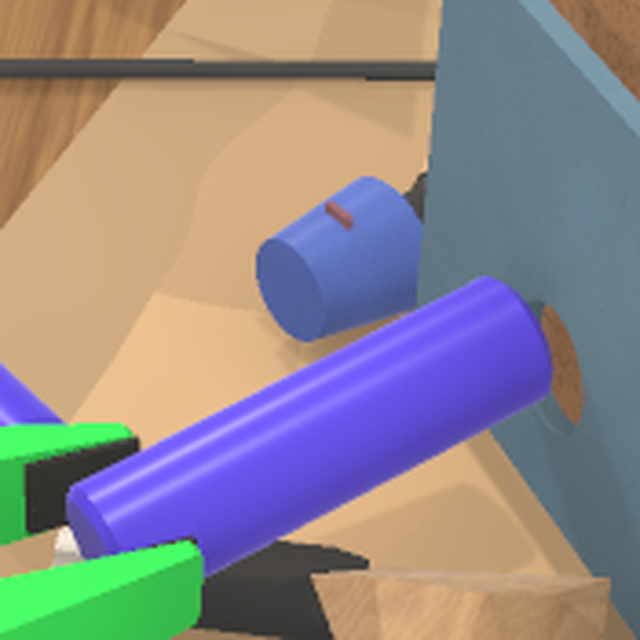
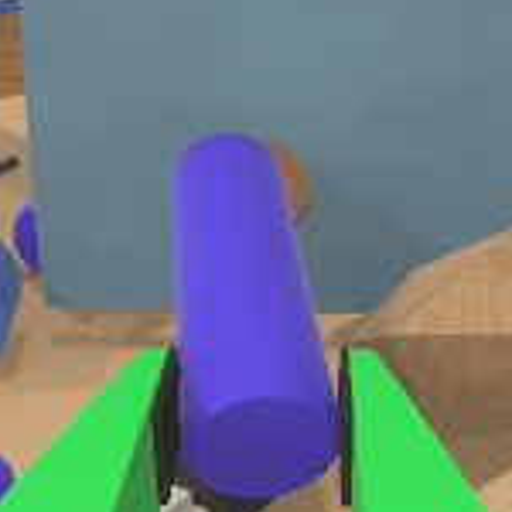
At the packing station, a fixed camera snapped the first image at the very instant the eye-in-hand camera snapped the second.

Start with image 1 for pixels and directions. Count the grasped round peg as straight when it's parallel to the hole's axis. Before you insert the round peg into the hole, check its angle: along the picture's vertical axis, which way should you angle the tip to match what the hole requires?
Down
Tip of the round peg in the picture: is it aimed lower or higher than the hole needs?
higher
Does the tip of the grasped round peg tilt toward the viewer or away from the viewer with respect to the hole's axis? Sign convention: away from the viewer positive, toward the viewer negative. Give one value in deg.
-1
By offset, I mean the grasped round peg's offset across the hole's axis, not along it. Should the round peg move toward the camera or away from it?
toward
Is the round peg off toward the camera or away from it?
away
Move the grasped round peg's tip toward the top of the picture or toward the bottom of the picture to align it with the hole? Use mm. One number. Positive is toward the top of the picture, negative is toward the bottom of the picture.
-6.8
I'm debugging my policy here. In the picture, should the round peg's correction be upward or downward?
Downward
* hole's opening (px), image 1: [549, 368]
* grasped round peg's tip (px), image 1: [519, 334]
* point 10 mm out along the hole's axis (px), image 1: [497, 381]
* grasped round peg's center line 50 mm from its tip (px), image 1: [270, 464]
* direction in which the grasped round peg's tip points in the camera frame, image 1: [0.86, -0.45, 0.24]
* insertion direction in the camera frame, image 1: [0.93, -0.24, 0.27]
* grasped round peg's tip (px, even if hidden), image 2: [227, 179]
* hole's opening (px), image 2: [256, 190]
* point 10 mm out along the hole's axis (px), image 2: [254, 205]
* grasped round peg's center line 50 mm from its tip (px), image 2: [245, 314]
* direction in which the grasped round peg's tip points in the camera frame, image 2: [-0.14, -0.45, 0.88]
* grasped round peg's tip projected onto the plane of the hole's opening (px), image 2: [228, 174]
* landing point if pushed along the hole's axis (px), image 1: [535, 330]
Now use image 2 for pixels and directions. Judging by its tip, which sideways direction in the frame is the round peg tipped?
Left
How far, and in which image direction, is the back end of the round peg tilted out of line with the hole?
10° to the right
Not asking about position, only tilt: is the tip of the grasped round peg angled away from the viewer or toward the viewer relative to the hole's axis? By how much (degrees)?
toward, 8°
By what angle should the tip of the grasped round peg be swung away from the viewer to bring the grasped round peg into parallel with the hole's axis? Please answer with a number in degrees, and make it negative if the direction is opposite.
8
